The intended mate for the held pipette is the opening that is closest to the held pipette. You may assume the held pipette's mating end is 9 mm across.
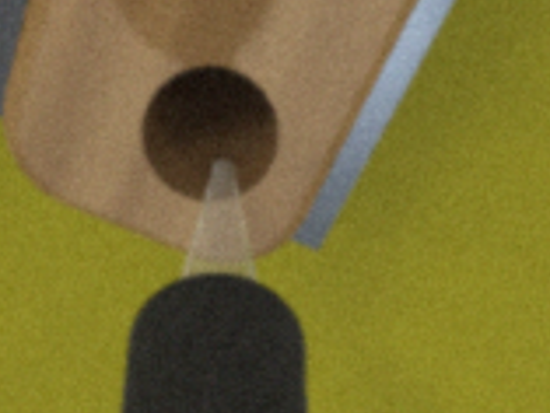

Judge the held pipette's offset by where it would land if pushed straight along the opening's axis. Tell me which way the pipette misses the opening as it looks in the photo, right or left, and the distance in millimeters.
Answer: Right, 1.4 millimeters

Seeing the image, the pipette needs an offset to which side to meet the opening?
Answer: The left

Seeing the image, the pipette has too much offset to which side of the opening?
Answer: The right
